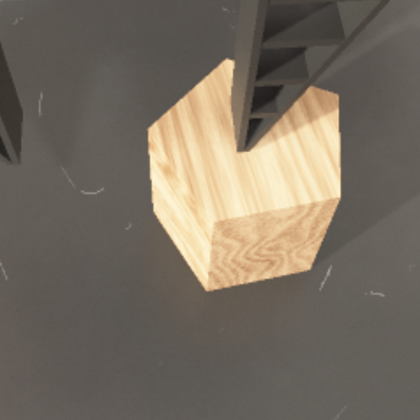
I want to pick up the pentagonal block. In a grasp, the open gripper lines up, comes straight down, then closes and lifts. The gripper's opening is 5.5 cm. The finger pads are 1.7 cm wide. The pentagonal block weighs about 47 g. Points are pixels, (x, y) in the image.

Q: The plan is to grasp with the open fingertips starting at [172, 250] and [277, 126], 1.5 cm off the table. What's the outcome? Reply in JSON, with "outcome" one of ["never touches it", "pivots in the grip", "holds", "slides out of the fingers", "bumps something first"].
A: {"outcome": "holds"}
